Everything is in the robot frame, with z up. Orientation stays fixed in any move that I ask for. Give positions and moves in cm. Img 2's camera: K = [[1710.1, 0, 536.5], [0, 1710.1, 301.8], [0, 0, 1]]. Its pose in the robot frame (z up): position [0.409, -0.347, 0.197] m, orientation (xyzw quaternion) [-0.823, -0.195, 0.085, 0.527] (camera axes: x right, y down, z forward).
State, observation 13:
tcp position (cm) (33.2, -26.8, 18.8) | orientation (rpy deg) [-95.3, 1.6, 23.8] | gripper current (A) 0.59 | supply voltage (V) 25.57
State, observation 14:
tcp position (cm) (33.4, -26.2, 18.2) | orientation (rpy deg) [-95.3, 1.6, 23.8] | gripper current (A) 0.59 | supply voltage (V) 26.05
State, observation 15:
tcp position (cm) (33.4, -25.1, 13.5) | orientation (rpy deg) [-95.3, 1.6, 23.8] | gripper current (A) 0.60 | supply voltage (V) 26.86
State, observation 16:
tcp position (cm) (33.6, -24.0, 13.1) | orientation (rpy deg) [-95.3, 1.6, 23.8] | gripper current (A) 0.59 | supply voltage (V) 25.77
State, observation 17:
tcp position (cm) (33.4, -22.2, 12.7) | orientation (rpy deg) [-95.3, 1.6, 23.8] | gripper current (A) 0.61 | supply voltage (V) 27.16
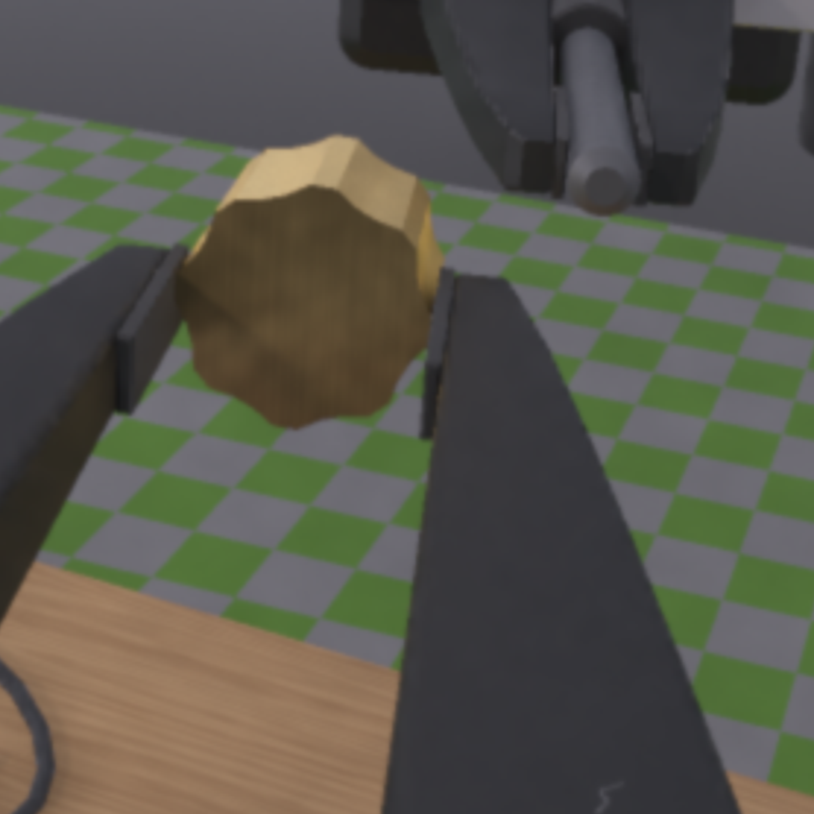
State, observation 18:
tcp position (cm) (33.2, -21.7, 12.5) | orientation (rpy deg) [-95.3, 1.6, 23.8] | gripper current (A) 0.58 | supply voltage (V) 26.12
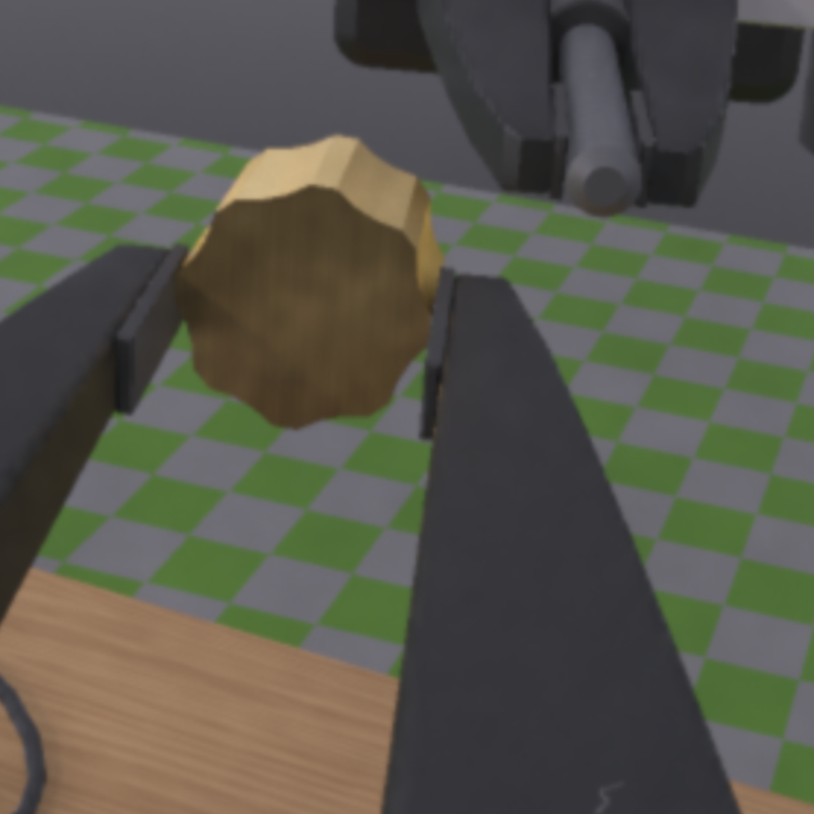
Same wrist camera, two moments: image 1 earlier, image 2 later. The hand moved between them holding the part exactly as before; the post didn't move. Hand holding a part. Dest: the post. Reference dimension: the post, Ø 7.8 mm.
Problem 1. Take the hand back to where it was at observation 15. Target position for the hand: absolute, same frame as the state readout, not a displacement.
(33.4, -25.1, 13.5)

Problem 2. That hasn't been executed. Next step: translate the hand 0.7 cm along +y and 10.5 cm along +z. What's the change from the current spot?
(0.0, 0.7, 10.5)
